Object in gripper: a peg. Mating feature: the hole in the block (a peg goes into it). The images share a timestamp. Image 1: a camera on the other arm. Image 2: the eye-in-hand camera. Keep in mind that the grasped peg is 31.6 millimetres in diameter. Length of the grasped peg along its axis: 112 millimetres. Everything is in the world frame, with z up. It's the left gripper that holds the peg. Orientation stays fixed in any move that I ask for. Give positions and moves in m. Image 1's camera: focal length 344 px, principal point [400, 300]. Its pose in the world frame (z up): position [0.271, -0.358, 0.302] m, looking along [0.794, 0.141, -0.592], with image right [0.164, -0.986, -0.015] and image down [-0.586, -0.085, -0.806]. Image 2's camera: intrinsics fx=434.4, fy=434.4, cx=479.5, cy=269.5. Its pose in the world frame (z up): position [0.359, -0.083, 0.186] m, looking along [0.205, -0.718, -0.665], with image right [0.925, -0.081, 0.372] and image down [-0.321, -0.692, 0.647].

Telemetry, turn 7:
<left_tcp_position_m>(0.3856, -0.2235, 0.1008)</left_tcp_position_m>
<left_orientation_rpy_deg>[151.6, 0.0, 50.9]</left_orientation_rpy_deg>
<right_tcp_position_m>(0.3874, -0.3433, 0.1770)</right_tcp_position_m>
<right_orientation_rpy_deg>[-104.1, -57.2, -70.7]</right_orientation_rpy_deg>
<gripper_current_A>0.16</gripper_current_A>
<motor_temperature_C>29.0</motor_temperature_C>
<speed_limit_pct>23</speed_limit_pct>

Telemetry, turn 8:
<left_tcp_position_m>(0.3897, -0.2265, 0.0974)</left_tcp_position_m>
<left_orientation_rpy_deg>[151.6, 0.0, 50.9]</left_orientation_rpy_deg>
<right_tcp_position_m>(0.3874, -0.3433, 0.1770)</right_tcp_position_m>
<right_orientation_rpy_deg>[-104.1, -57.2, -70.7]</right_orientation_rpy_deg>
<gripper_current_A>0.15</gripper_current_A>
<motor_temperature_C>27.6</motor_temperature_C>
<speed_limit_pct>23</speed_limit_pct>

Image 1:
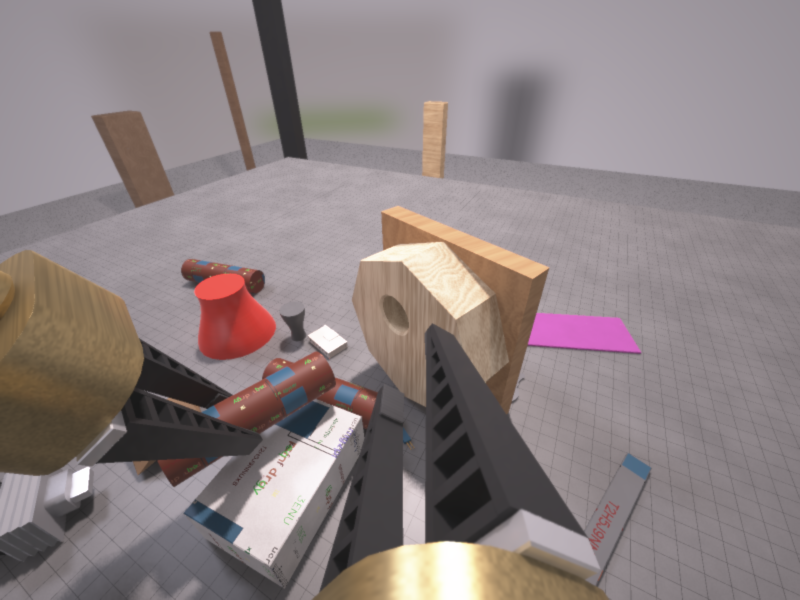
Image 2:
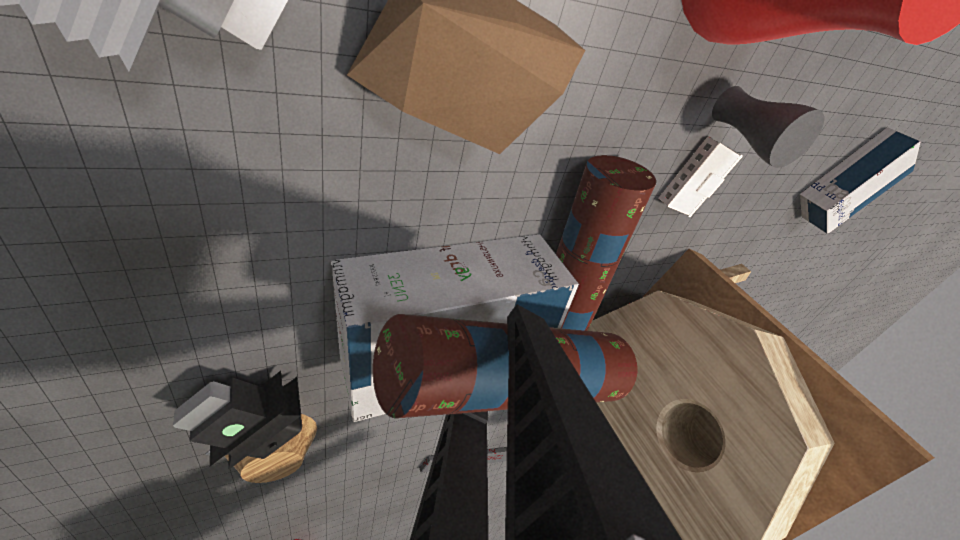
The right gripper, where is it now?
(0.3874, -0.3433, 0.1770)
